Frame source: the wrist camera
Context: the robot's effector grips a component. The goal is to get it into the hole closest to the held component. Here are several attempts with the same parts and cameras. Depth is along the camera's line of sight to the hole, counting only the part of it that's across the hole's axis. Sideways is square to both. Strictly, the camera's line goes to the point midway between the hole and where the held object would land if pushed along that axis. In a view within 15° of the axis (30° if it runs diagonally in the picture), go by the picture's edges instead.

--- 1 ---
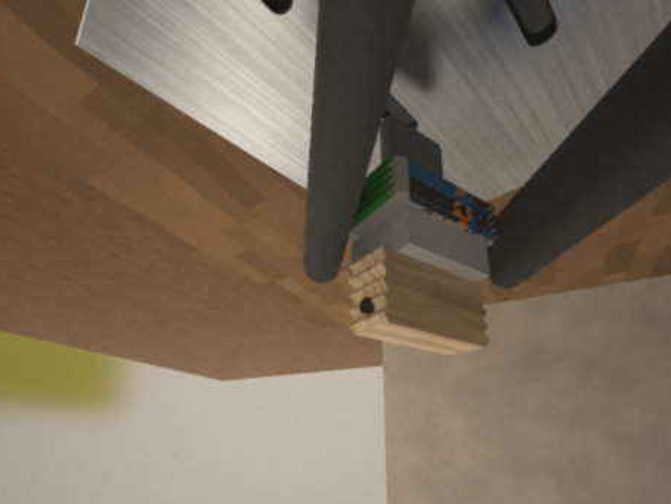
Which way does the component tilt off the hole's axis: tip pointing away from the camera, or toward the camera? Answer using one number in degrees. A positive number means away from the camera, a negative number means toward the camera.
0
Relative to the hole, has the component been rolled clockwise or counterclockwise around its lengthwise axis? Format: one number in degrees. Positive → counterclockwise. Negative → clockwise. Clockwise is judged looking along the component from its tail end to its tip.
+11
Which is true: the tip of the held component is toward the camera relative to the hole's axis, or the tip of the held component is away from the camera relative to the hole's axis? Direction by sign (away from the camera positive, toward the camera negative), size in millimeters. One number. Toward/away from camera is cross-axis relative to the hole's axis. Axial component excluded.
-0.6

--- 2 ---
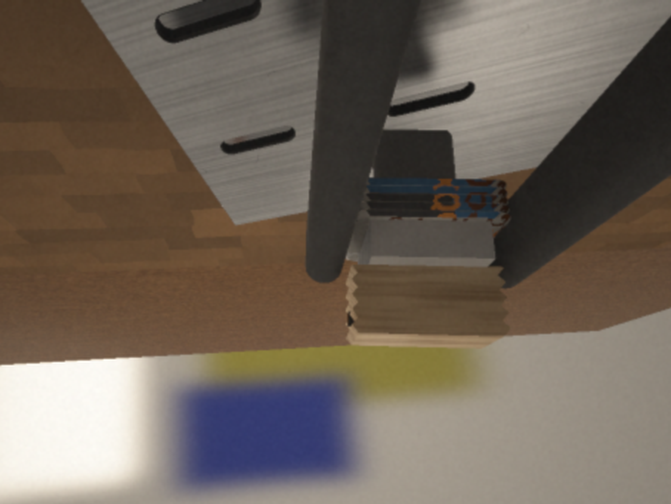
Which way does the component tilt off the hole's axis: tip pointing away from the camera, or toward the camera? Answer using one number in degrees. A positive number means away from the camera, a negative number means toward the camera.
+4
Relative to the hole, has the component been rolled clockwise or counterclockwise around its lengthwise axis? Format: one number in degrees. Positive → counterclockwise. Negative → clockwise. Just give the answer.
-11

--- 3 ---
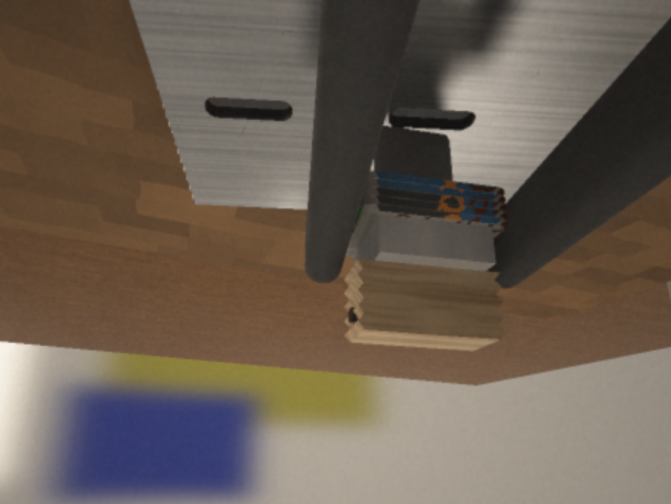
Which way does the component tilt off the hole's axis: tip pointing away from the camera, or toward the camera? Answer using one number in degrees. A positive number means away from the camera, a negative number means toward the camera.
0
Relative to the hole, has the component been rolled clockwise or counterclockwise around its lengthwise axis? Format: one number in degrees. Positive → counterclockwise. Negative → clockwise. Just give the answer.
-5

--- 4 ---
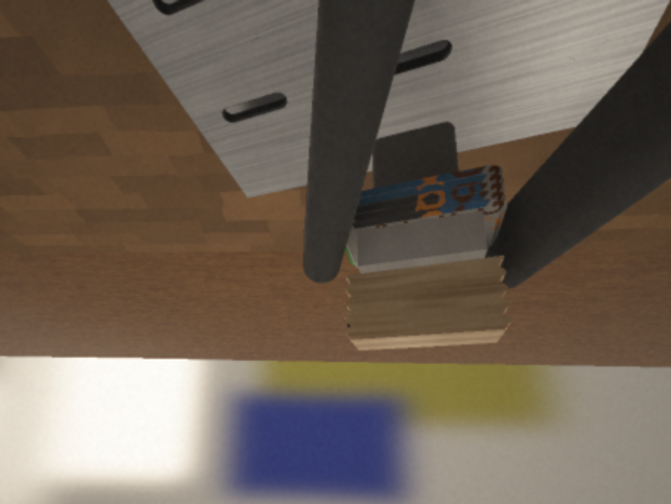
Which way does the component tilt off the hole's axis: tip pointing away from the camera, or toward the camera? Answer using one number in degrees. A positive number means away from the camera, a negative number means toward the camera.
0
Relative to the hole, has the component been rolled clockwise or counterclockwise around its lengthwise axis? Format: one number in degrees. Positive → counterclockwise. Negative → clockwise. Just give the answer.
0
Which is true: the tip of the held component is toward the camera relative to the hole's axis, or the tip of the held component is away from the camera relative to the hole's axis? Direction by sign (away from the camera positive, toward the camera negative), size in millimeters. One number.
+0.1

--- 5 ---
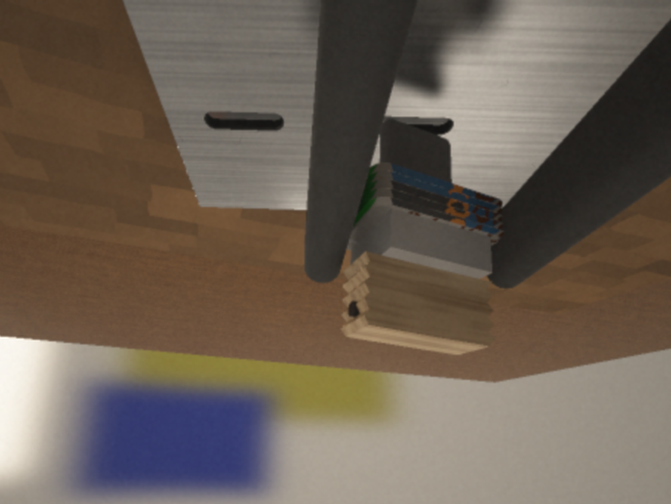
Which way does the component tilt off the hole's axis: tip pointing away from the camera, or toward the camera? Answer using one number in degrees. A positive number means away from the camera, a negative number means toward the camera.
0
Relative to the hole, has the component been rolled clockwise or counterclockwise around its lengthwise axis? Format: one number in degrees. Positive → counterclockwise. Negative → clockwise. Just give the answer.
-18
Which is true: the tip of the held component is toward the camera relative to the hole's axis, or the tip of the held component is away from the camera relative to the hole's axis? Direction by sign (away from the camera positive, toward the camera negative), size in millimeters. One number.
-6.2

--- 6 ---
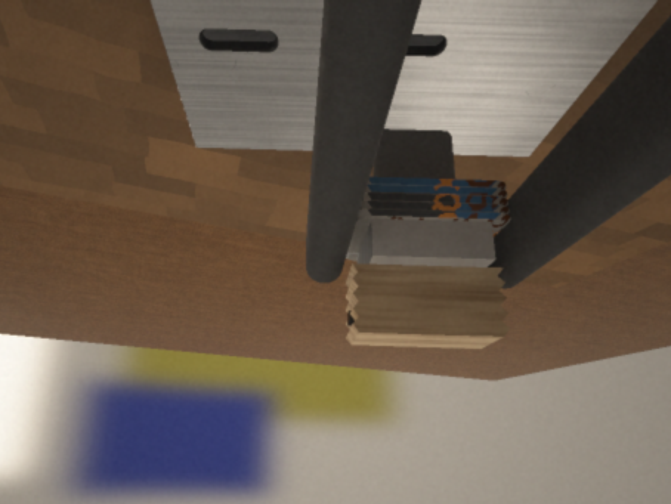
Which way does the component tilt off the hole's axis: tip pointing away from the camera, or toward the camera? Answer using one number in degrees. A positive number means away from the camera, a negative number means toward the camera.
0
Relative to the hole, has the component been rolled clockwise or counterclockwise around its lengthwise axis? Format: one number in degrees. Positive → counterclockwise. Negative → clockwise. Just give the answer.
0
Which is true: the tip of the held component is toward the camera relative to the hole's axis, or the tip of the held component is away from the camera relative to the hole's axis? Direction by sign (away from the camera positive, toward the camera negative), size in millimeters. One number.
0.0

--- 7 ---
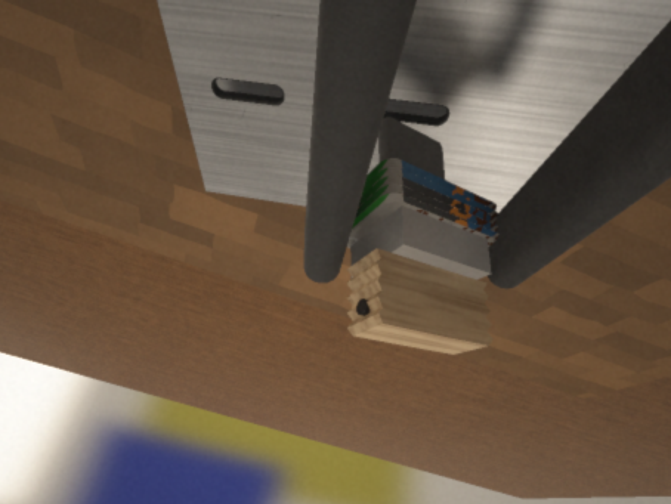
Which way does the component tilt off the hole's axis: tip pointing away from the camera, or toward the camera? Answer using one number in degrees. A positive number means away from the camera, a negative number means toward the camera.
-13
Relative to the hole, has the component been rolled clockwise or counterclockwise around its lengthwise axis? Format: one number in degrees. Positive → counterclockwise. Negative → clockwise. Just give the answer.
-28
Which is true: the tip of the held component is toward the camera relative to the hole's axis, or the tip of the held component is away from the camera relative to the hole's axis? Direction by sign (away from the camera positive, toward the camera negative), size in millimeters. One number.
-2.5

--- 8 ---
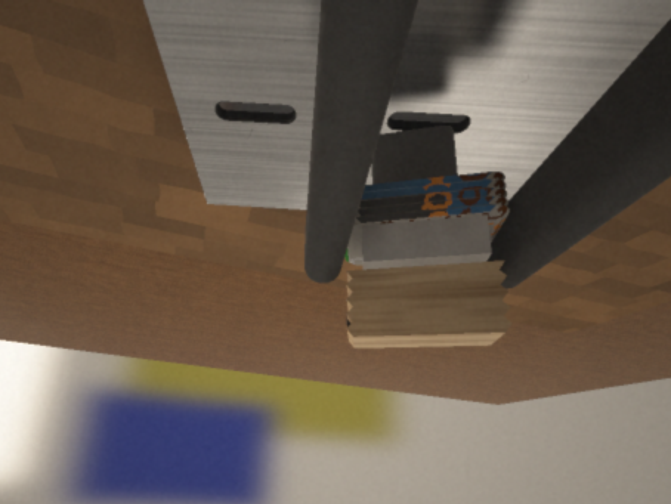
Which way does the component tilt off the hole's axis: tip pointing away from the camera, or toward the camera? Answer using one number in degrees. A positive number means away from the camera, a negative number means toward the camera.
-3
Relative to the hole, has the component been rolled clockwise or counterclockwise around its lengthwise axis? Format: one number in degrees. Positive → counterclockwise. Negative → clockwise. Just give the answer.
+12
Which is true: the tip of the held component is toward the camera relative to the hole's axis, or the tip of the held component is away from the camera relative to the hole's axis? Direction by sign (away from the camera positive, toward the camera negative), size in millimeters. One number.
-4.4
